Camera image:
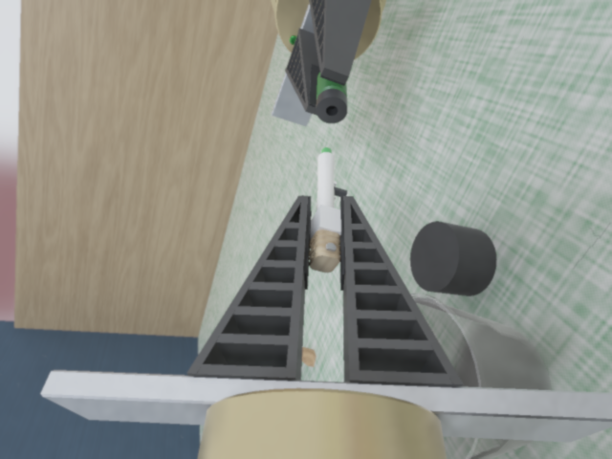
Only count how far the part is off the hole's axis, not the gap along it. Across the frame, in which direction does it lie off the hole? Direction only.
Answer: left

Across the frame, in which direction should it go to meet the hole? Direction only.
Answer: right

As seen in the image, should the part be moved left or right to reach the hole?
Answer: Right

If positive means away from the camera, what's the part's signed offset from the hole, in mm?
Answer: +16 mm
